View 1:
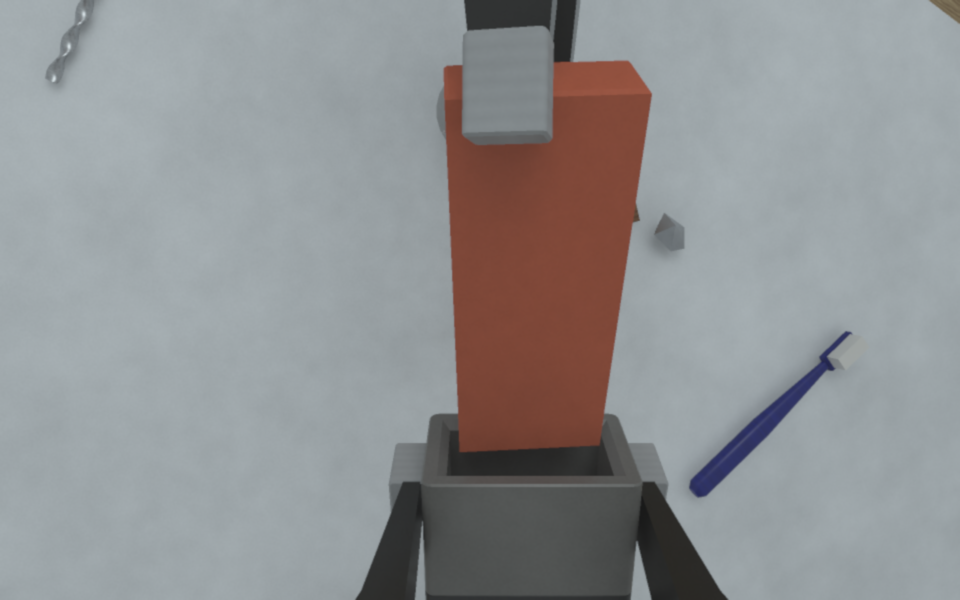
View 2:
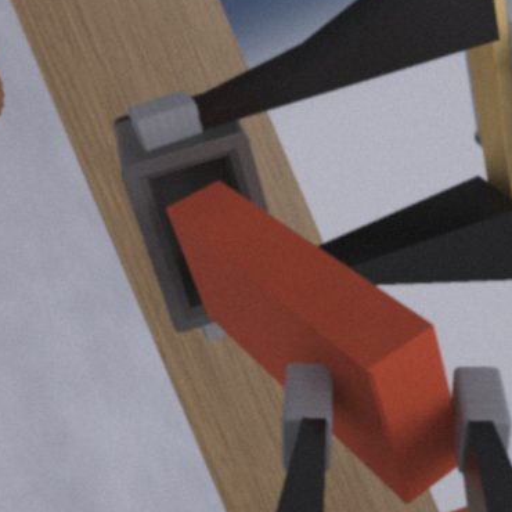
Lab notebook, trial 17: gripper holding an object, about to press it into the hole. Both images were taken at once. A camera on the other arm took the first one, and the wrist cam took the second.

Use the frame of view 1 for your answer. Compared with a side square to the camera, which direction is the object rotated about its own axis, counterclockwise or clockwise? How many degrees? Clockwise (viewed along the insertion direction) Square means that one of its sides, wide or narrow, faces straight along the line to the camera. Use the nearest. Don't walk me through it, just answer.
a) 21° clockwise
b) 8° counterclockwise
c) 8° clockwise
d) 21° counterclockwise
b

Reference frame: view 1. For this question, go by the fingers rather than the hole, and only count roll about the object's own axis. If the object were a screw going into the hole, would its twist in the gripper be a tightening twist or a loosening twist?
It would be a loosening twist of 18 degrees.

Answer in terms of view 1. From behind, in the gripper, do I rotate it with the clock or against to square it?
with

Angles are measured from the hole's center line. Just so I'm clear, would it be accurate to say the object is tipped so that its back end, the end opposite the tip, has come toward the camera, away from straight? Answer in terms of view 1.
Yes

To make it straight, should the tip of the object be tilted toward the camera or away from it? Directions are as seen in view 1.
The tip should be tilted 17° toward the camera.

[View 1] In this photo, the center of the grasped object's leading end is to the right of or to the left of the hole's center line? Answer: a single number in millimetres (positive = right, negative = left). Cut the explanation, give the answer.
-0.5

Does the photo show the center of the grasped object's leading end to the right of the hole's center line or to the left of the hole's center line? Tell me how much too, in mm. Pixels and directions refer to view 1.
0.5 mm left

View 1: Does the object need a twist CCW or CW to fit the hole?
It needs a 3° twist CW.

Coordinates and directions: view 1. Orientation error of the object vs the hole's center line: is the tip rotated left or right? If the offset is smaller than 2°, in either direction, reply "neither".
neither

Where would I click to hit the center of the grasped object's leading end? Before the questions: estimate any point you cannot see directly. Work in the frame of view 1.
(526, 426)

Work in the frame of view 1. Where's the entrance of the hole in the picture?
(527, 445)

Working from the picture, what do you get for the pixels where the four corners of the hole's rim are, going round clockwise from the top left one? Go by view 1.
(449, 423), (600, 423), (615, 470), (446, 470)

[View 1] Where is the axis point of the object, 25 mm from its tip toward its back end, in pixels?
(530, 348)

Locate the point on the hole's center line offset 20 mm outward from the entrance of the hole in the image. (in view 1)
(529, 370)

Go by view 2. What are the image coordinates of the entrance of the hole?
(210, 237)

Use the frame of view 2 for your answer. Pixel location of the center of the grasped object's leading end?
(212, 248)

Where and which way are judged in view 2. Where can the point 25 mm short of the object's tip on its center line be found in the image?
(260, 287)

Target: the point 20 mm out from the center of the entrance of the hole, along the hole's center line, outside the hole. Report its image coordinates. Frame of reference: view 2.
(223, 275)

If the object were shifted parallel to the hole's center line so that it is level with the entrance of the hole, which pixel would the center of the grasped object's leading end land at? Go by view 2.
(209, 239)

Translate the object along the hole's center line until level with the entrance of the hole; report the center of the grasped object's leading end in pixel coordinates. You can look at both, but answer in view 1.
(525, 444)
